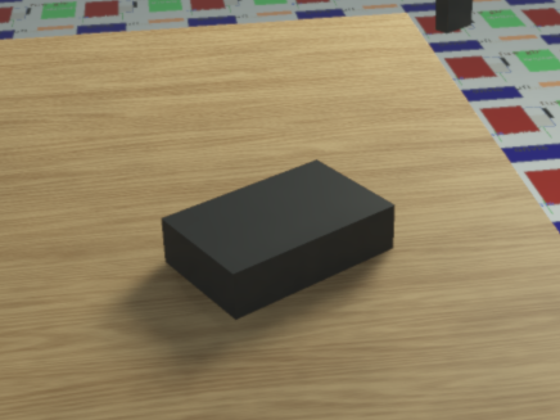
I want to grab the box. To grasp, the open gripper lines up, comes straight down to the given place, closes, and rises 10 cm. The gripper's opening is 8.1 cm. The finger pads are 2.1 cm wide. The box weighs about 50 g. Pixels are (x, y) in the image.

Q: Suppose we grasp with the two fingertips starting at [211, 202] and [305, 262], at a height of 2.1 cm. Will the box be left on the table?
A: No
